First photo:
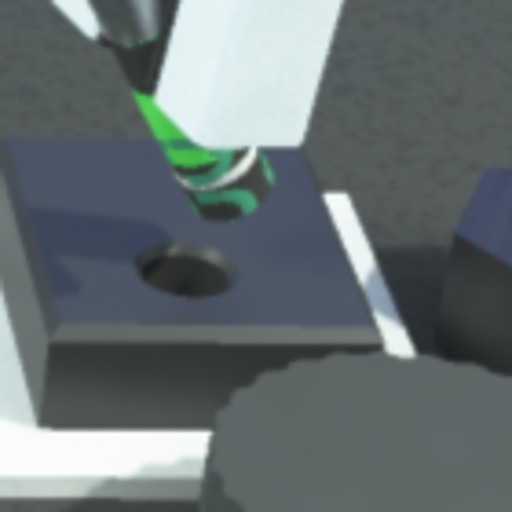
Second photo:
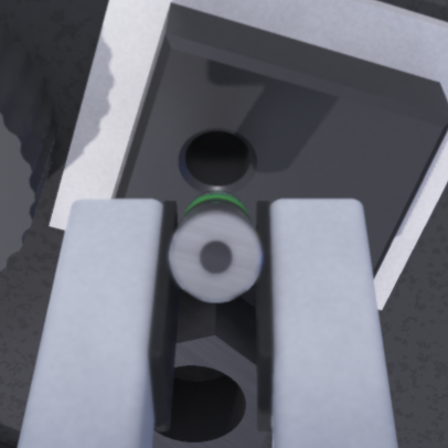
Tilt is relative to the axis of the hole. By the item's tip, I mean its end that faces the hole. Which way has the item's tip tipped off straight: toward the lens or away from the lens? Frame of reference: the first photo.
Away from the lens, by 16°.
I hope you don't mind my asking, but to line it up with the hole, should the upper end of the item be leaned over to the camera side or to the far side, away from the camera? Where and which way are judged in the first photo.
Far side
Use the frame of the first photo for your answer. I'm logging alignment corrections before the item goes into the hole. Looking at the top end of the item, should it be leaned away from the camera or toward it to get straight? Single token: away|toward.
away
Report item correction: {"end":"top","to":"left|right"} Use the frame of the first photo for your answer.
{"end":"top","to":"right"}
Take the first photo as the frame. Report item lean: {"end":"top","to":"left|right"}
{"end":"top","to":"left"}
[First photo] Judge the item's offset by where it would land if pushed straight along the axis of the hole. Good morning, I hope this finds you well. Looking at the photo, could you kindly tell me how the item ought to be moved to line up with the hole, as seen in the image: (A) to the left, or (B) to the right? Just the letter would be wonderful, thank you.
A
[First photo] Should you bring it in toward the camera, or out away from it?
In toward the camera
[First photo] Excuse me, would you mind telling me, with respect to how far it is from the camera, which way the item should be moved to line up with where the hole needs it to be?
Nearer the camera
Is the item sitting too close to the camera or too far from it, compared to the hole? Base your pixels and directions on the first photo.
Too far
